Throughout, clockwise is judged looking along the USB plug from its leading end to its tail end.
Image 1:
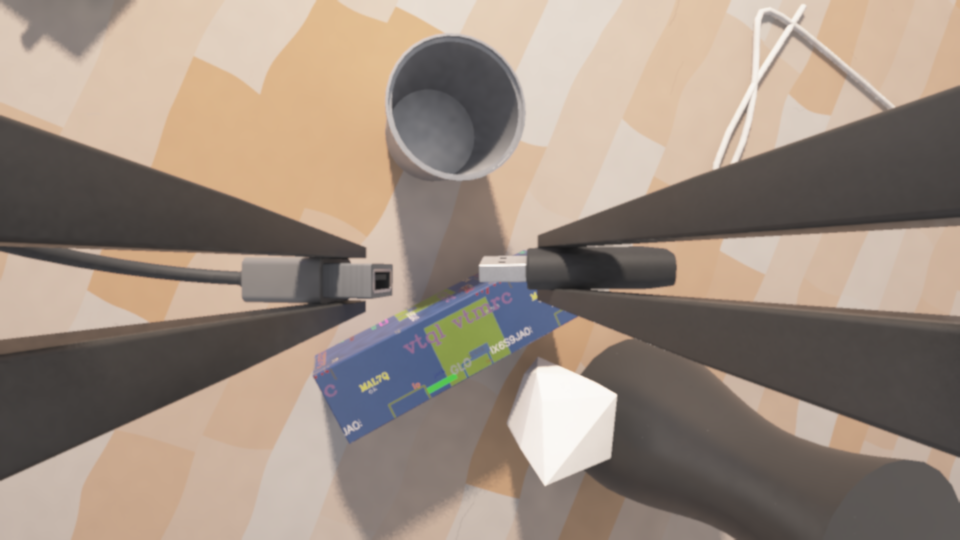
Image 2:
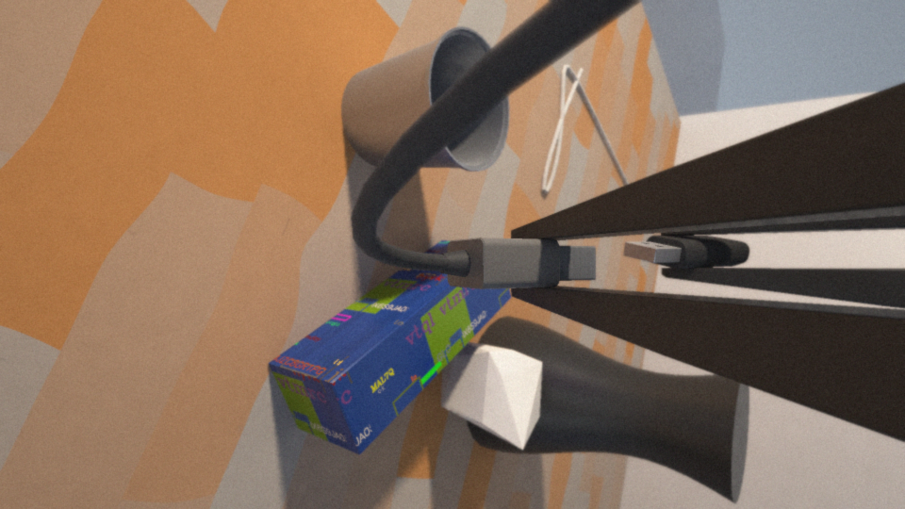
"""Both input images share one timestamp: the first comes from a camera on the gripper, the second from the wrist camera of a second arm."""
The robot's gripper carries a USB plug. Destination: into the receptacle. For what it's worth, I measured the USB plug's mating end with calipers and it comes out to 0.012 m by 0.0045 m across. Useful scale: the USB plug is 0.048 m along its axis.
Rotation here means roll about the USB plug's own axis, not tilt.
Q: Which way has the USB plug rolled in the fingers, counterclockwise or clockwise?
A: Clockwise

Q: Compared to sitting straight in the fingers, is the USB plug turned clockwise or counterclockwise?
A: Clockwise
